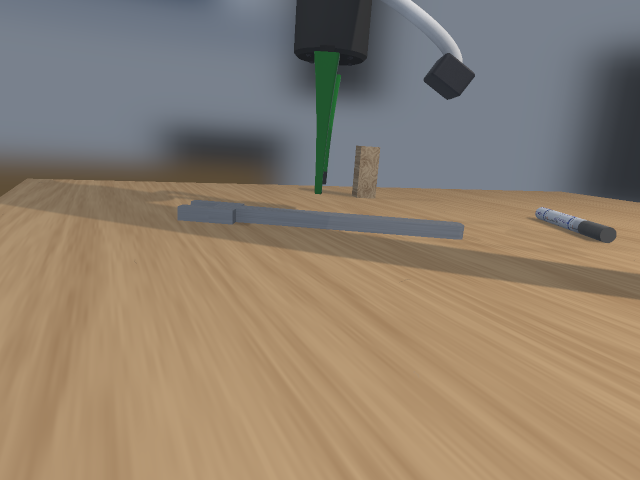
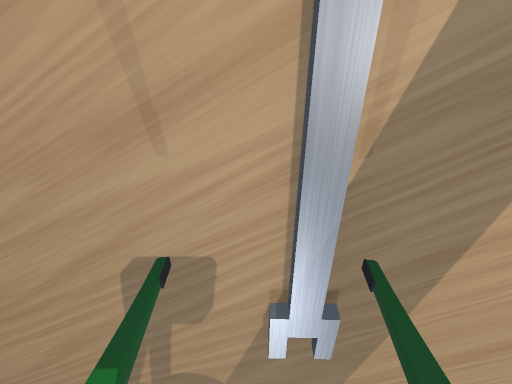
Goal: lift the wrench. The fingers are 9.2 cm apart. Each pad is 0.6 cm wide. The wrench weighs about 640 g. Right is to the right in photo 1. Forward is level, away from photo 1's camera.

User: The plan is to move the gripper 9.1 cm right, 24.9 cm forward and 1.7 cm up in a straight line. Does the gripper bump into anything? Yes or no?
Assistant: Yes
